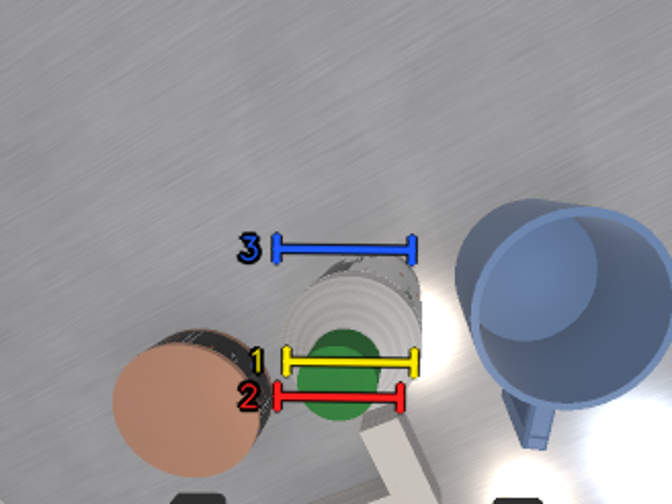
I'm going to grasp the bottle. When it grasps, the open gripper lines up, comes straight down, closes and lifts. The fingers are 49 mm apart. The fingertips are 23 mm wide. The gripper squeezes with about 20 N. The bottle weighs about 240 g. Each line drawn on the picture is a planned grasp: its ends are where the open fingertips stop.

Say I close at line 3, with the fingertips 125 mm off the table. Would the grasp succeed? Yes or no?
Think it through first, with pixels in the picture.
Open fingertips: [276, 248] and [412, 250]
Way in: clear.
Between the pads: nothing. They close 18 mm to the side of it.
Answer: No
